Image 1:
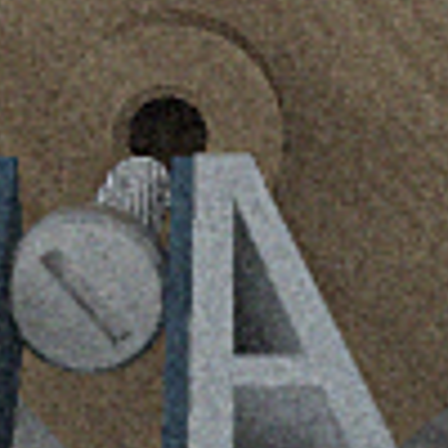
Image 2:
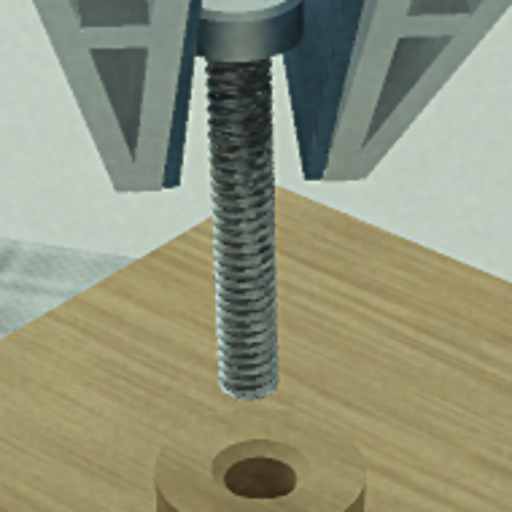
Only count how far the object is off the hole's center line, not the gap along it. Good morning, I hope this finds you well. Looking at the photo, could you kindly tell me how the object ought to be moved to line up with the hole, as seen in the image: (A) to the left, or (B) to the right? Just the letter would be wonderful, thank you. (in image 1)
B

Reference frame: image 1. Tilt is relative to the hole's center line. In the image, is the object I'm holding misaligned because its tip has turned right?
Yes

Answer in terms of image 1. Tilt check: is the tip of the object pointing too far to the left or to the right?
right

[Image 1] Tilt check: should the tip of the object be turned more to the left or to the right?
left

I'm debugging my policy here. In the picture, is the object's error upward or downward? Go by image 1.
Downward
